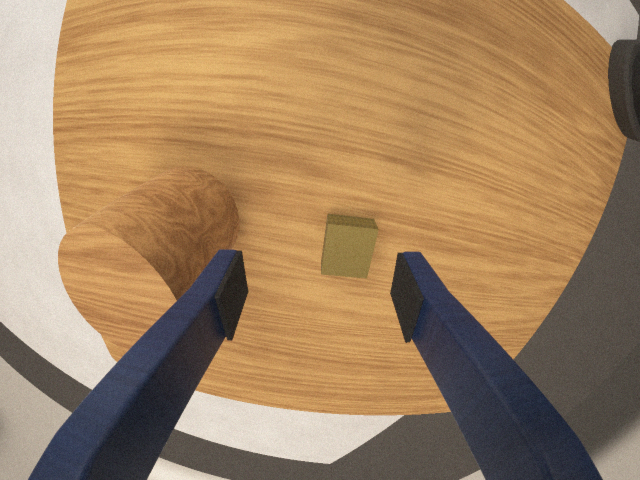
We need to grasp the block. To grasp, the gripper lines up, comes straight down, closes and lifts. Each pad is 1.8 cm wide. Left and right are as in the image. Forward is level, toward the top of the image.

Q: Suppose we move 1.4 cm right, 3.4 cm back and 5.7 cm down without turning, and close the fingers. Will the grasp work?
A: Yes.
